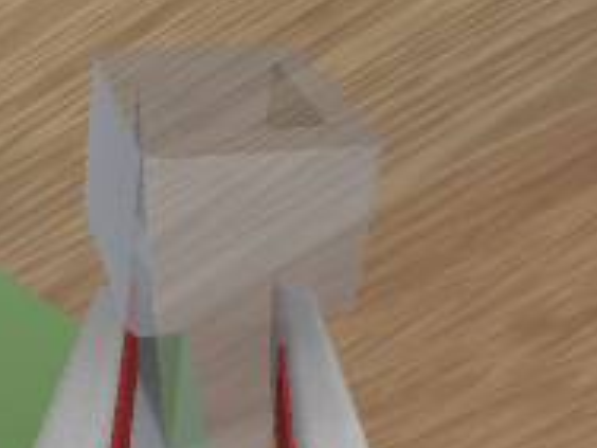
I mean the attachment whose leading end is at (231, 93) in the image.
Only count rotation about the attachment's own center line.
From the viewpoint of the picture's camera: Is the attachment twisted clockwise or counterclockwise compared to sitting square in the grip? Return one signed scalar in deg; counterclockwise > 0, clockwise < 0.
18
